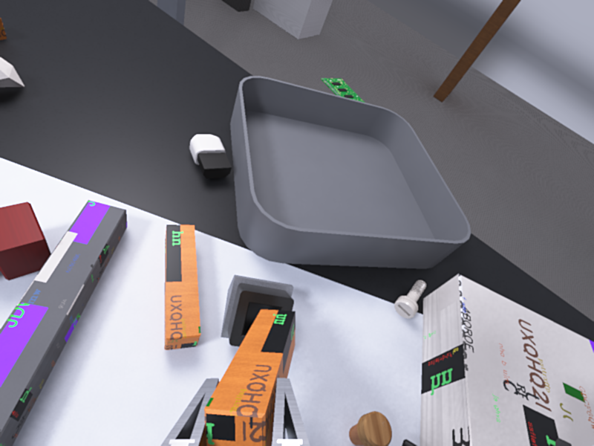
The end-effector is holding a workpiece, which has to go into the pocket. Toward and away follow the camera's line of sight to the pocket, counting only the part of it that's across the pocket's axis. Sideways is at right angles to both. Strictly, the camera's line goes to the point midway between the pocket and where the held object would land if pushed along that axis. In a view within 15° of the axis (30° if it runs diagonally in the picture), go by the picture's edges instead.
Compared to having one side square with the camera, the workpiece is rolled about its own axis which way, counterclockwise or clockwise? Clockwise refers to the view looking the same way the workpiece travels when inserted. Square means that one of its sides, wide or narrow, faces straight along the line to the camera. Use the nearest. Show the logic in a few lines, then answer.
Across its leading end, its midline runs from (263, 325) to (293, 326)
Square to the camera, that would run from (263, 320) to (292, 332)
So it's rolled about 20° counterclockwise
=> Counterclockwise

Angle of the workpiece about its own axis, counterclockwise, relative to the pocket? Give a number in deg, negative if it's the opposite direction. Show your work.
Across its leading end, its midline runs from (263, 325) to (293, 326)
Matched to the pocket, that would run from (263, 321) to (293, 330)
So it's rolled about 14° counterclockwise
=> 14

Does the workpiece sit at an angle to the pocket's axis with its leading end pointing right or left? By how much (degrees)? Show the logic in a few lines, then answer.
Leading end at (278, 326)
50 mm back along its center line: (253, 392)
If it were straight, that would be at (308, 383)
The difference has a component of 54.8 px left
At about 3.18 px/mm, that's 54.8 / 3.18 = 17.2 mm
Its rear end leans asin(17.2 / 50) = 20° that way, so its leading end points right
=> Right, 20°

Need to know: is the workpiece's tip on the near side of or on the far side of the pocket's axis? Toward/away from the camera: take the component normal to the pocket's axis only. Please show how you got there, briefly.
Leading end at (278, 326), pocket at (262, 321)
Gap along the axis ≈ 18.8 mm
Pushed straight in, it lands at (271, 312)
Its miss has a component of 3.5 px to the near side
Scale that way ≈ 1.79 px/mm
Offset = 3.5 / 1.79 = 2.0 mm
=> Near side
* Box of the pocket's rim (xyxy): [242, 302, 281, 339]
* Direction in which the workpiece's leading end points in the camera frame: [0.11, -0.12, 0.99]
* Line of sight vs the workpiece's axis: 26°
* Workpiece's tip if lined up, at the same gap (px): (268, 336)
